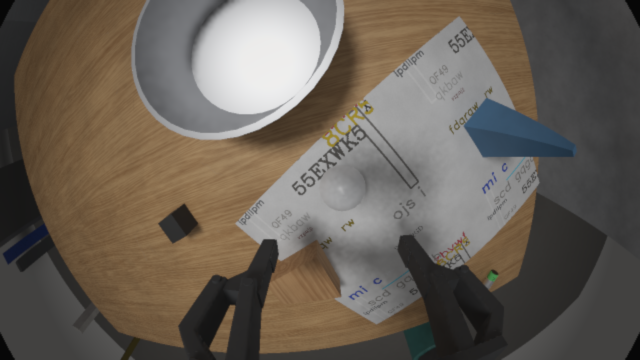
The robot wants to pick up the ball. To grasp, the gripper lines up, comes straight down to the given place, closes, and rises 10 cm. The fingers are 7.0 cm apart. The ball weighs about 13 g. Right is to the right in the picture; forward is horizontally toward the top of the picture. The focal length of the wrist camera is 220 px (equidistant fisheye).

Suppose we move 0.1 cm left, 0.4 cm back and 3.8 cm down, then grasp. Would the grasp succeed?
No
